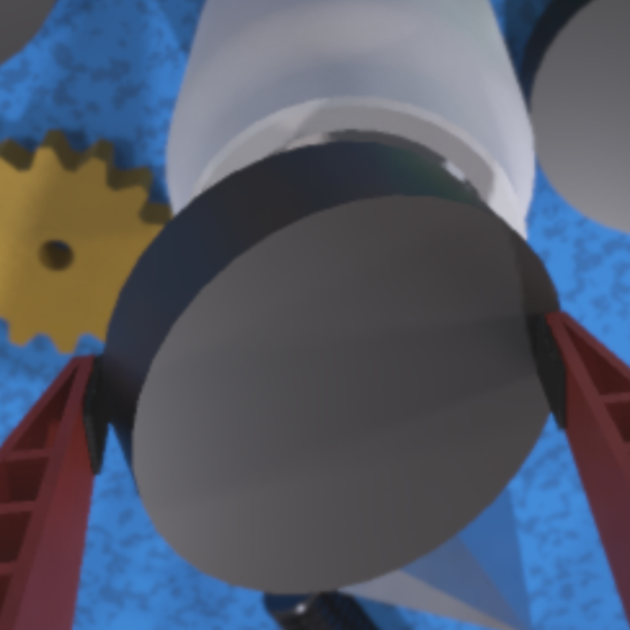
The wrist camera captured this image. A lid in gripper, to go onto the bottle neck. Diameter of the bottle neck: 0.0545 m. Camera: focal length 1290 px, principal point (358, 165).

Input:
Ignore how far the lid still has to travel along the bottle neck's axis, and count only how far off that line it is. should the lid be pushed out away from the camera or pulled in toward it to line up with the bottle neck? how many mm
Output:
pulled in toward the camera, 0.8 mm

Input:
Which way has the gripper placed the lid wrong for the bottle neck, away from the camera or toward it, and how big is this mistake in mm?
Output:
Away from the camera, 0.8 mm.
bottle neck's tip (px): (353, 260)
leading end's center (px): (315, 337)
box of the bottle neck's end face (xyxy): [186, 106, 520, 397]
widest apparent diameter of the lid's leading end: 432 px
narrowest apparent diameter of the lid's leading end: 337 px
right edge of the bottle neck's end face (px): (520, 259)
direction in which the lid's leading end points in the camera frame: [-0.38, -0.40, 0.83]
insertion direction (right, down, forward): [-0.02, -0.43, 0.90]

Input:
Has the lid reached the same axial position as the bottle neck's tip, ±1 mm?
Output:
no
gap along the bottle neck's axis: 20.5 mm
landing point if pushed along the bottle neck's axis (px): (316, 264)
